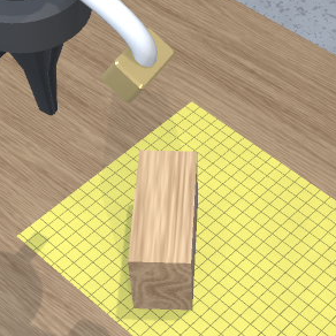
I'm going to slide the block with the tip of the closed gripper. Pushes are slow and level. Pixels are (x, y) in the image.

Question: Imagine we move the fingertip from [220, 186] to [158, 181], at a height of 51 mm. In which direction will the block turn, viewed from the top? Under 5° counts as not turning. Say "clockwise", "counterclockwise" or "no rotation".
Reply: counterclockwise

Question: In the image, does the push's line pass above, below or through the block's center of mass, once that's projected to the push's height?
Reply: Above it

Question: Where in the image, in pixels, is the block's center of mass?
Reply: [165, 229]
